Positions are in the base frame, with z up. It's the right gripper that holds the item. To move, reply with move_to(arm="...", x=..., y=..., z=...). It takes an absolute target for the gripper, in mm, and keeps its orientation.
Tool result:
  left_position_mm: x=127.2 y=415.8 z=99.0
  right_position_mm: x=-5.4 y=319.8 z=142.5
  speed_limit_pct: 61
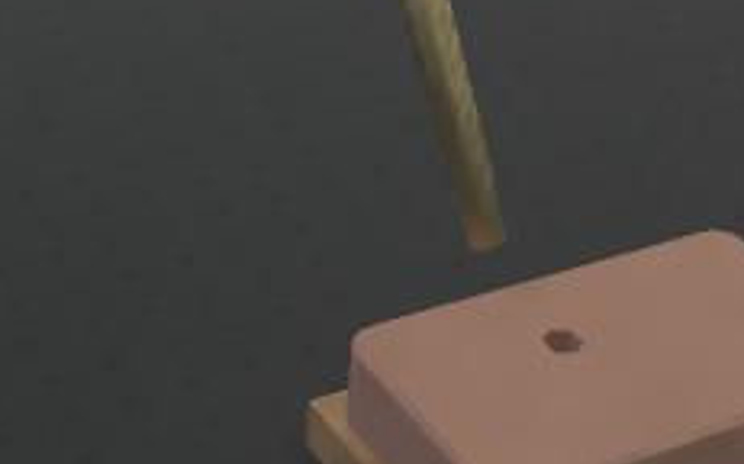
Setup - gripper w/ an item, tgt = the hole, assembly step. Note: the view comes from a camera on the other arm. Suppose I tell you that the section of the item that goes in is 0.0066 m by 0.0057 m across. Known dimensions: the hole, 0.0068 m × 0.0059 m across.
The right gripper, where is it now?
x=-5.4 y=319.8 z=142.5
